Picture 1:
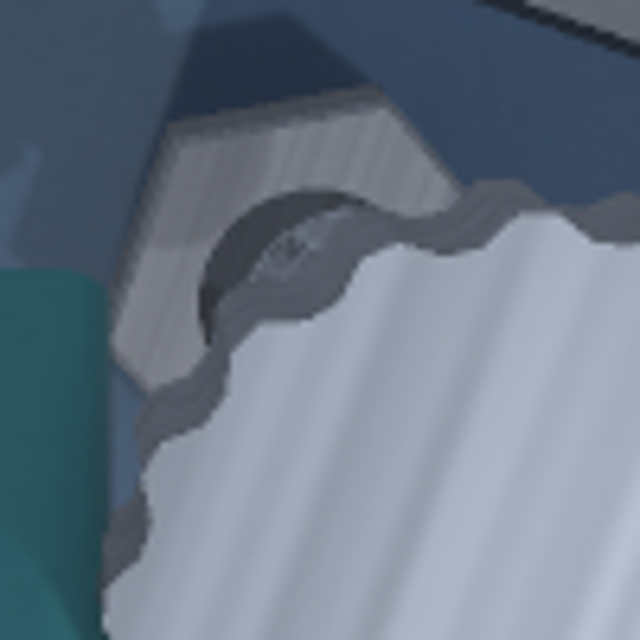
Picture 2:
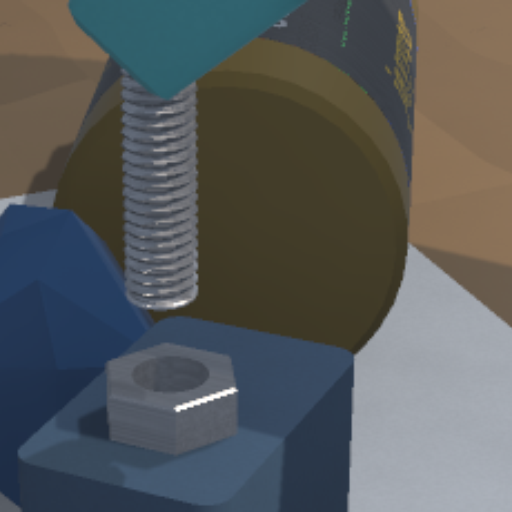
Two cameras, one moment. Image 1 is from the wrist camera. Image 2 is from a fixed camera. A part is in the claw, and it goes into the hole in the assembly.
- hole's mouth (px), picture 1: (313, 303)
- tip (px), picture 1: (352, 317)
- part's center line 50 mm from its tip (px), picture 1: (507, 588)
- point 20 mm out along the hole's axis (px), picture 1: (350, 379)
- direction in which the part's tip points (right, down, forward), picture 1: [0.01, -0.21, 0.98]
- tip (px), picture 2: (161, 295)
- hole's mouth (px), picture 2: (170, 374)
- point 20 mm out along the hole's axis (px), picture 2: (169, 240)
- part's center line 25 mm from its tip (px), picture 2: (159, 119)
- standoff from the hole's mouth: 11.5 mm
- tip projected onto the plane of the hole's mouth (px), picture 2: (162, 371)
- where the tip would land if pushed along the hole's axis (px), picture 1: (330, 278)
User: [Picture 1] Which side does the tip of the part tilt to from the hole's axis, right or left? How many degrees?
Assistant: 0°
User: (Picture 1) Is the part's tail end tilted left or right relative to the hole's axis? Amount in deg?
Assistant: 0°
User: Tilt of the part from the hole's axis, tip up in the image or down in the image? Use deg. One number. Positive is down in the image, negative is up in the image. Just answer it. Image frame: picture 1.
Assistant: 0
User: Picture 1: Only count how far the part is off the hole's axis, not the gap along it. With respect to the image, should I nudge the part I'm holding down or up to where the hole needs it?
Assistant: down
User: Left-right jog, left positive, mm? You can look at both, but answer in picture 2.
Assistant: -1.1 mm
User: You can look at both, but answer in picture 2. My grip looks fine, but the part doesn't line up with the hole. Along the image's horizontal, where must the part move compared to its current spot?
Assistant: To the right of it.
